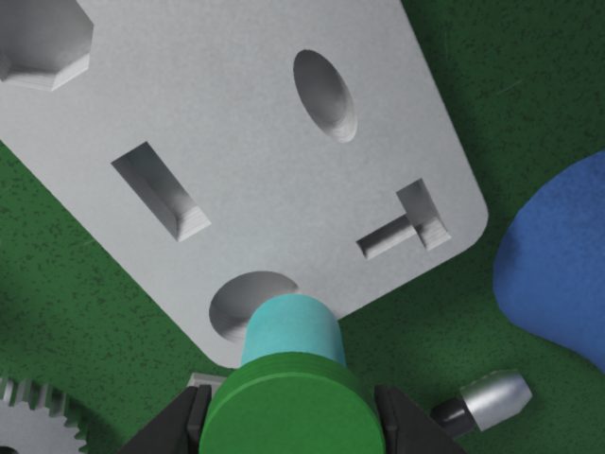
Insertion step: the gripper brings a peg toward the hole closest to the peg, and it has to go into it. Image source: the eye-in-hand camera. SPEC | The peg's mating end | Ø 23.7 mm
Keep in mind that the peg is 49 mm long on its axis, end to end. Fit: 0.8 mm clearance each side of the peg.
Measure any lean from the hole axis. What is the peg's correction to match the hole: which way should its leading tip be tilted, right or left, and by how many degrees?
Left, 7 degrees

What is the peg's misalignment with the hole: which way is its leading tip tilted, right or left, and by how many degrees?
Right, 7 degrees

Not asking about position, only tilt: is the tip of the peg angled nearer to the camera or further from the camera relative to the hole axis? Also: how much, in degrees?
20 degrees further

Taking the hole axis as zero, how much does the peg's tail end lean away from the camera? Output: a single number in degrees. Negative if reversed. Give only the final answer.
-20

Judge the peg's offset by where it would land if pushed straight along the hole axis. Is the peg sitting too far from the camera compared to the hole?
Yes

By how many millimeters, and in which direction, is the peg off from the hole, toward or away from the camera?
1.3 mm away from the camera

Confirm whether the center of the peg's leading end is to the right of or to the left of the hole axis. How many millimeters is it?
7.1 mm right

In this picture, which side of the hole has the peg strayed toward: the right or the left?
It has strayed toward the right.
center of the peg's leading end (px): (293, 338)
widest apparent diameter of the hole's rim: 96 px
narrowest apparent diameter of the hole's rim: 72 px
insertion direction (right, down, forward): [-0.21, -0.54, 0.82]
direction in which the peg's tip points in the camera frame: [-0.01, -0.26, 0.97]
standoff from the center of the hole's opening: 12.5 mm
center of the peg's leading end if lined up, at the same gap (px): (264, 342)
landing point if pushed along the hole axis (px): (284, 306)
